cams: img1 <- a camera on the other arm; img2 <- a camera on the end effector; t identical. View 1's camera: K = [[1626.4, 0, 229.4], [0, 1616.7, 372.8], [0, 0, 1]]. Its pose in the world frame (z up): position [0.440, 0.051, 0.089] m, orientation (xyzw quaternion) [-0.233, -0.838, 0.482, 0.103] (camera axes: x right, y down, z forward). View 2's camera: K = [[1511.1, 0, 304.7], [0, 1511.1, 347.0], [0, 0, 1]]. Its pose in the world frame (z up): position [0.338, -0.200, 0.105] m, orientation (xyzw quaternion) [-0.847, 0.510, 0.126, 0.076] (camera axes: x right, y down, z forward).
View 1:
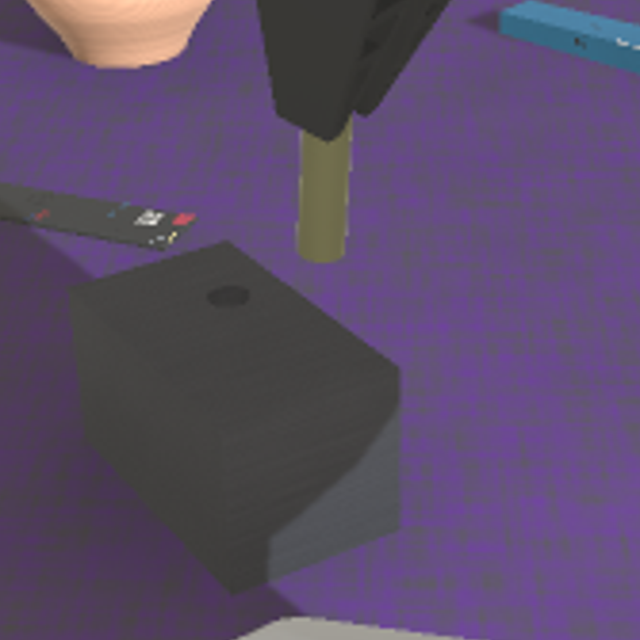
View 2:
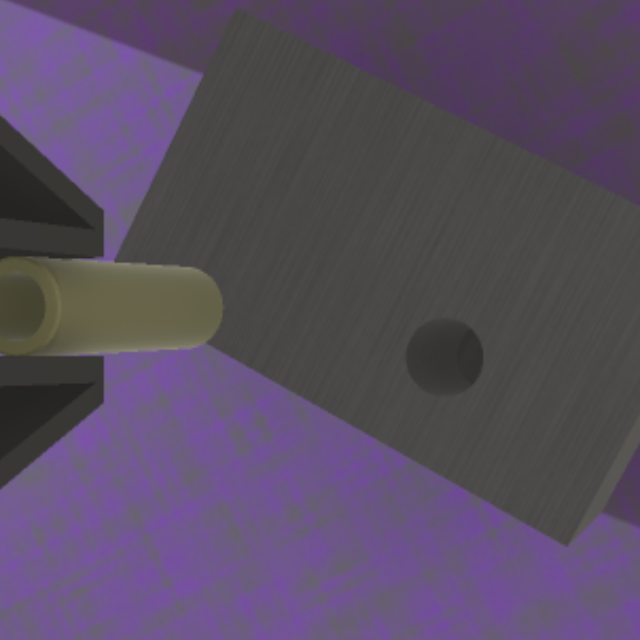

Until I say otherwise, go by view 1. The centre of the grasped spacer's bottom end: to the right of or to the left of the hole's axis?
Right
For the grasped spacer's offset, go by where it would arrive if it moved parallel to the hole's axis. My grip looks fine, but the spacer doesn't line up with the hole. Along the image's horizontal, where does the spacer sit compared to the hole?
To the right of it.
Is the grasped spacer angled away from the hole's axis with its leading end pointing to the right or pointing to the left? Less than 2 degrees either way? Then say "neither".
Left
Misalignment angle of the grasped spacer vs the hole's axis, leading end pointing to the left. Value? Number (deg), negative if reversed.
4
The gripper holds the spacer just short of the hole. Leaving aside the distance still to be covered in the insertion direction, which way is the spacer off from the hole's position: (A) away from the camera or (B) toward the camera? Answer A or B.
B
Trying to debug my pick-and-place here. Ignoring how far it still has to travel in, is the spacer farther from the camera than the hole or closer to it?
Closer
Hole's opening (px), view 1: (228, 296)
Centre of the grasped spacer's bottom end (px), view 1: (320, 251)
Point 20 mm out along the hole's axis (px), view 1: (222, 193)
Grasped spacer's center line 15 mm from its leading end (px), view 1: (325, 167)
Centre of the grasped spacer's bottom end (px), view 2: (185, 307)
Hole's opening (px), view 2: (444, 357)
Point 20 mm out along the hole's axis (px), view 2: (398, 358)
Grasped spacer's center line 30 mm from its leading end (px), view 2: (19, 306)
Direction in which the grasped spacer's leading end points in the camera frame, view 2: [0.35, -0.02, 0.94]
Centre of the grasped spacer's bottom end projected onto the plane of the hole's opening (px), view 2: (241, 311)
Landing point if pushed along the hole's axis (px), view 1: (323, 336)
